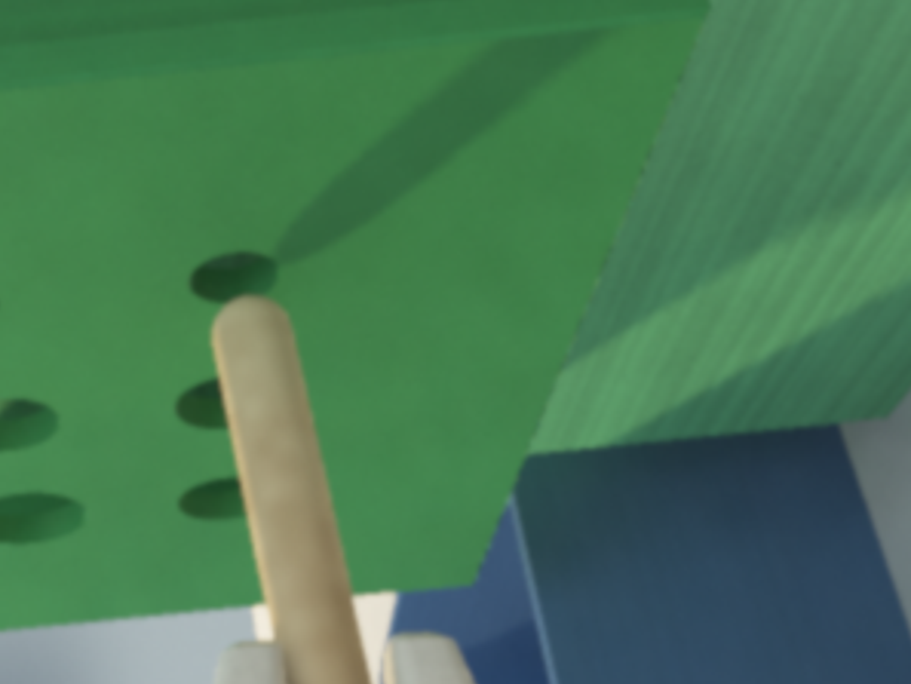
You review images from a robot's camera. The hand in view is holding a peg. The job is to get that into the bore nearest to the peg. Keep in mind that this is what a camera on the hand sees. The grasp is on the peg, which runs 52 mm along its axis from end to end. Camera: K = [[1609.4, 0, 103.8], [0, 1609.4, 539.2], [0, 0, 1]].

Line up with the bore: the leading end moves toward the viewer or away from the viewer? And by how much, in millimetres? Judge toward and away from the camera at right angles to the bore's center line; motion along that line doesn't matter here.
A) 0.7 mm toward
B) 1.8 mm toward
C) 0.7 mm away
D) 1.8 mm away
B
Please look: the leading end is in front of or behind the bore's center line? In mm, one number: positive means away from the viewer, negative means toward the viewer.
1.8
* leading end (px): [245, 302]
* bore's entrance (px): [234, 278]
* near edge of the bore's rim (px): [231, 252]
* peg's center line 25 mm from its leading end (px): [314, 623]
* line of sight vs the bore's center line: 58°
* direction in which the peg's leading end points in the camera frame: [-0.15, -0.90, 0.41]
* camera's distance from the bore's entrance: 11.6 cm
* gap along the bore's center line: 1.0 mm
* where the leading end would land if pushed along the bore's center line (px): [243, 290]
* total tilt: 4°
